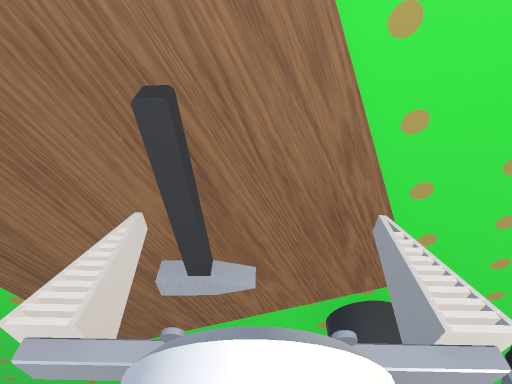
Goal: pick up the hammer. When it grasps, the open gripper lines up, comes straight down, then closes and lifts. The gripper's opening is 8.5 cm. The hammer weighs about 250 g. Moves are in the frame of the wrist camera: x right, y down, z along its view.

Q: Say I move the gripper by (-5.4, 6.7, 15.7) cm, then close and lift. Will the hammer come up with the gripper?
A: No.

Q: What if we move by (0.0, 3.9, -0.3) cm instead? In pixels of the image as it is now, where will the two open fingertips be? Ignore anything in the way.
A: (141, 329) and (379, 333)

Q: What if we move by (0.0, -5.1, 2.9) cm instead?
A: (167, 105) and (350, 106)
